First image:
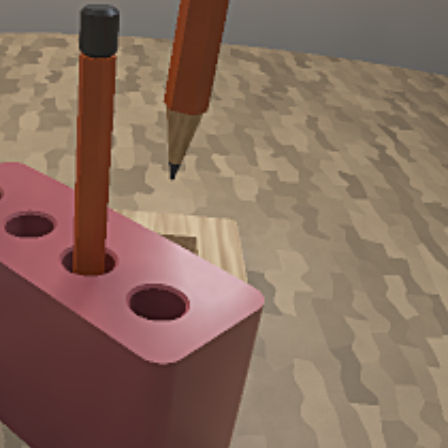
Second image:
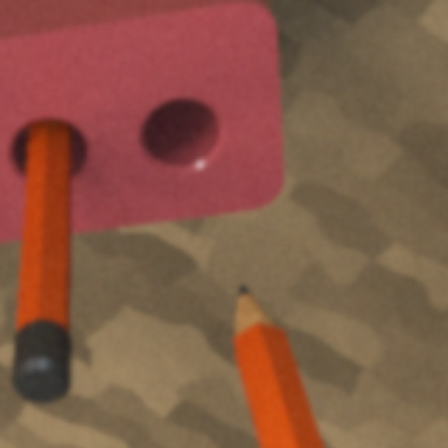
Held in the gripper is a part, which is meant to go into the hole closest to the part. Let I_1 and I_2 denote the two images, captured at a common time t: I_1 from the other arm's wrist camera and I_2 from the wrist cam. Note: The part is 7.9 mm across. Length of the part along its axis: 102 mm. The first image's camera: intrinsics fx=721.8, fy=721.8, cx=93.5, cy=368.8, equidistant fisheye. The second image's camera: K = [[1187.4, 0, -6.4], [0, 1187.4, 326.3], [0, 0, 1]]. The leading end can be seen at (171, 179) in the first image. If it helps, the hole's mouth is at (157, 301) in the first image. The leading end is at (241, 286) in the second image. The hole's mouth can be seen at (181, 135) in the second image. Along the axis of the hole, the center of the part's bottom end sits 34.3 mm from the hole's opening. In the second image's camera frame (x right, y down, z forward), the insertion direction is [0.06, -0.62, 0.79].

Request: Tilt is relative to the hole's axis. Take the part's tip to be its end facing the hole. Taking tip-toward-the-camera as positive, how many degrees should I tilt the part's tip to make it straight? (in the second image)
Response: 2 degrees

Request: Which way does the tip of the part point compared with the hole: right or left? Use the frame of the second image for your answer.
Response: Left

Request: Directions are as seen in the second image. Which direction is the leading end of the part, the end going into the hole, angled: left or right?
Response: left

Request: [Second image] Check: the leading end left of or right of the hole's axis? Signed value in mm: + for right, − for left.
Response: 5.4

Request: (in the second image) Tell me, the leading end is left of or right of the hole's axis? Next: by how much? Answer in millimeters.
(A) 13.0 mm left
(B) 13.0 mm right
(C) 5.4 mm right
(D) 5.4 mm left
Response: C

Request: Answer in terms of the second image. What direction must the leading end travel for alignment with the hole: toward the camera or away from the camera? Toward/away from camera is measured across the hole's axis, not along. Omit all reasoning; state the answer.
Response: toward

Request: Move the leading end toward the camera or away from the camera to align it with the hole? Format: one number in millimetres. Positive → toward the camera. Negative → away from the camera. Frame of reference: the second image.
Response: 7.4
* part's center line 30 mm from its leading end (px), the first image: (200, 22)
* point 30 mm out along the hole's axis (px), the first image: (171, 178)
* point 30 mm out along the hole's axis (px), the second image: (195, 235)
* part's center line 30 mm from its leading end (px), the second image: (282, 417)
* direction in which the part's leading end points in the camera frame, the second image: [0.00, -0.58, 0.81]
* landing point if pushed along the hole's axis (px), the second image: (220, 167)
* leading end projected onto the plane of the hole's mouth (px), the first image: (155, 326)
